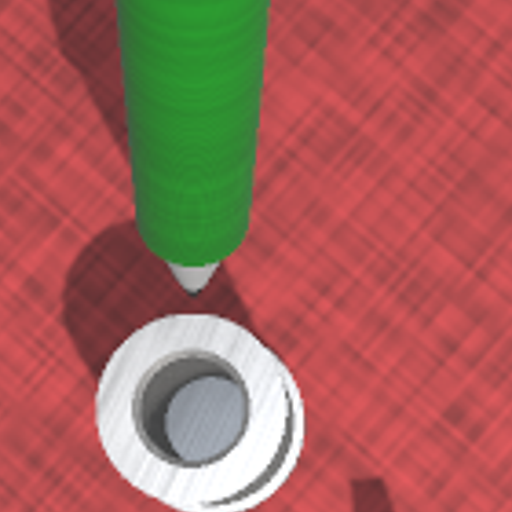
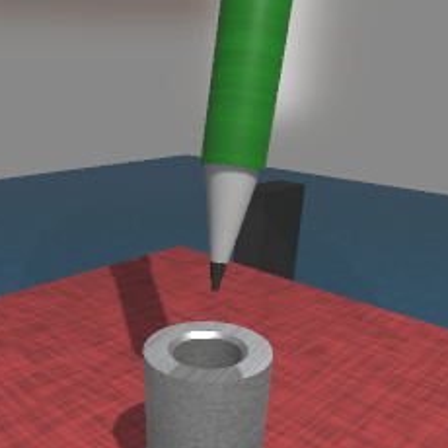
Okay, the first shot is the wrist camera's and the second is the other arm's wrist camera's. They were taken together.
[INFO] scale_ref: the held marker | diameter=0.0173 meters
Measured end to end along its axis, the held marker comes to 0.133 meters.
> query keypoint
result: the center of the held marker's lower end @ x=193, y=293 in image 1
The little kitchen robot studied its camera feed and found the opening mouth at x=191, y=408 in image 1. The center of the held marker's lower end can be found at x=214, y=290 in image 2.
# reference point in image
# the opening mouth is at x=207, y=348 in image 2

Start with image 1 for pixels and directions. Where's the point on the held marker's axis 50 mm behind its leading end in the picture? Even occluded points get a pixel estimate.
x=193, y=162

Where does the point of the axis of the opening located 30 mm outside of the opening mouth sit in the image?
x=170, y=393

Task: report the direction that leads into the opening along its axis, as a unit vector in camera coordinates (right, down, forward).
[0.06, 0.10, 0.99]

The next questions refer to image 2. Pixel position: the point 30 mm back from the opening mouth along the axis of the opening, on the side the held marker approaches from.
x=212, y=234

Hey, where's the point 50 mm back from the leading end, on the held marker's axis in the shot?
x=242, y=96

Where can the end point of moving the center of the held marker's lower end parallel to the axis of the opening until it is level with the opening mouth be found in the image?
x=213, y=318

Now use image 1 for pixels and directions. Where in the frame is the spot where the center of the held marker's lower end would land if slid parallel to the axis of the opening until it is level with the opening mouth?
x=198, y=301

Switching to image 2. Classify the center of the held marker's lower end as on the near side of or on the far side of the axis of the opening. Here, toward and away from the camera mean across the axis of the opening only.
Far side

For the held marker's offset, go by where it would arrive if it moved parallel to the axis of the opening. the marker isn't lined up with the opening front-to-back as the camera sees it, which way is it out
back, away from the camera

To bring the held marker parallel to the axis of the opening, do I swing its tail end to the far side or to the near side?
Near side

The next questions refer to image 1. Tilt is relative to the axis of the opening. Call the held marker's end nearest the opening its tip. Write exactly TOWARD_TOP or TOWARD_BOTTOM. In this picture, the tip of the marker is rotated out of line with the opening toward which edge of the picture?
TOWARD_BOTTOM

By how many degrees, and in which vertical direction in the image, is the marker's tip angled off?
12° down

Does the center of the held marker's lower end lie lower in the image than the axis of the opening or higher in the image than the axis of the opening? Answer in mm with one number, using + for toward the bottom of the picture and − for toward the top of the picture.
-19

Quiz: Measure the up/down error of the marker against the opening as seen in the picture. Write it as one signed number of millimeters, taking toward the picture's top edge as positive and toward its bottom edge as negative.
+19 mm
